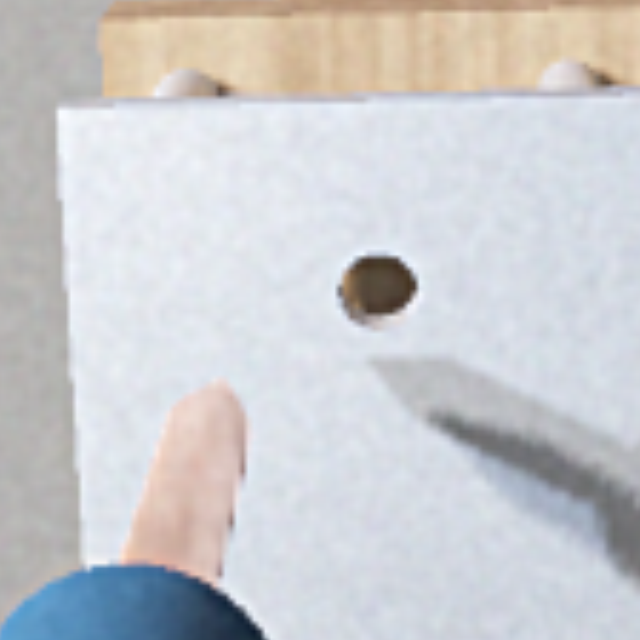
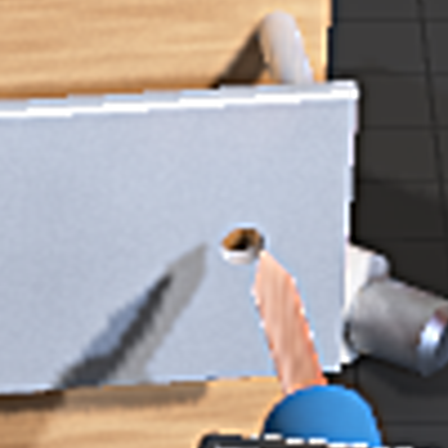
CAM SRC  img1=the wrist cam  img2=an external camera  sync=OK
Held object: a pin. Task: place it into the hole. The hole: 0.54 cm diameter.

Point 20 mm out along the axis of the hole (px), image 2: [270, 340]
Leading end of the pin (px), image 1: [222, 382]
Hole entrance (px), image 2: [242, 246]
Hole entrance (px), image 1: [378, 292]
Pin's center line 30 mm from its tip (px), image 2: [307, 399]
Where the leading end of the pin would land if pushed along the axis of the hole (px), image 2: [243, 184]

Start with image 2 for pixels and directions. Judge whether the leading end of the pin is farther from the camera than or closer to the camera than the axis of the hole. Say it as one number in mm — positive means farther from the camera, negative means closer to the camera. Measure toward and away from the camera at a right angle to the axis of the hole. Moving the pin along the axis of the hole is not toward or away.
-9
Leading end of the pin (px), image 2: [263, 252]
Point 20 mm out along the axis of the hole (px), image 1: [367, 408]
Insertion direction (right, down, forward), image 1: [-0.01, -0.20, 0.98]
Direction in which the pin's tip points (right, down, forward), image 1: [-0.01, -0.20, 0.98]
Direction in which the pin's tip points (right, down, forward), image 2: [-0.14, -0.65, 0.75]

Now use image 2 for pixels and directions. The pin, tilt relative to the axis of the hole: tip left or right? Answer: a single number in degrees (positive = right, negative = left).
0
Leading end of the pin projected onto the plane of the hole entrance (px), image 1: [245, 299]
